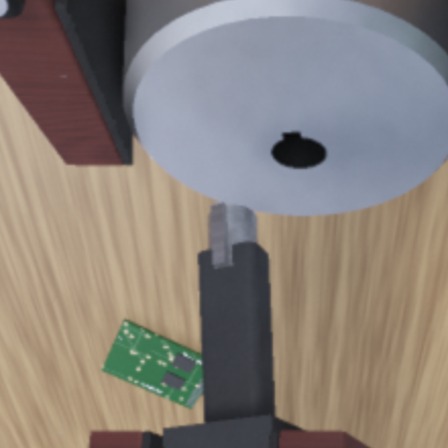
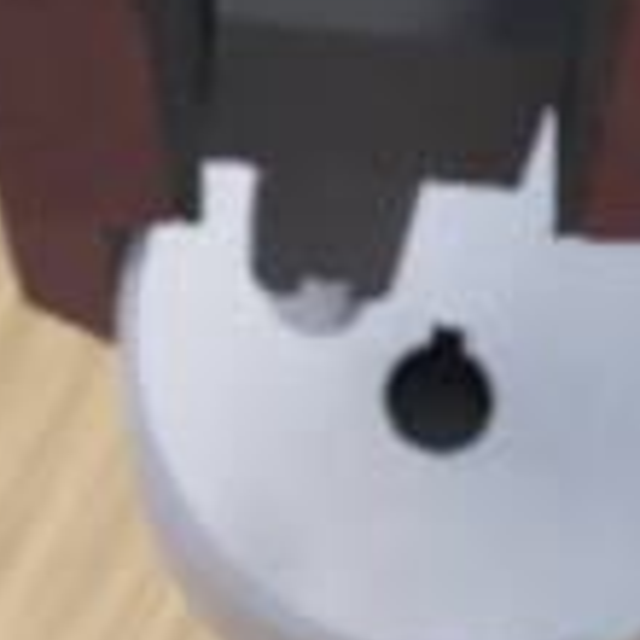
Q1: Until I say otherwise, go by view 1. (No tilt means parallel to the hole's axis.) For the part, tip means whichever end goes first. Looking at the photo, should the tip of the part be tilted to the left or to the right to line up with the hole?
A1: To the right.
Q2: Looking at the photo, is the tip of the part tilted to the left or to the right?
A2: To the left.
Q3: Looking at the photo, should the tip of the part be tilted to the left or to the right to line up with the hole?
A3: To the right.
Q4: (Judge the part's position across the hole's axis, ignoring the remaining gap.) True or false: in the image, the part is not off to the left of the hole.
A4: False
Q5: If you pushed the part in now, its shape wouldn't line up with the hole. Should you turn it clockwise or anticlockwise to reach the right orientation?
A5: Turn it clockwise.
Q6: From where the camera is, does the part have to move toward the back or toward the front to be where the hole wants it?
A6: front
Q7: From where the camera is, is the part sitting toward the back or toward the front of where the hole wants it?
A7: back
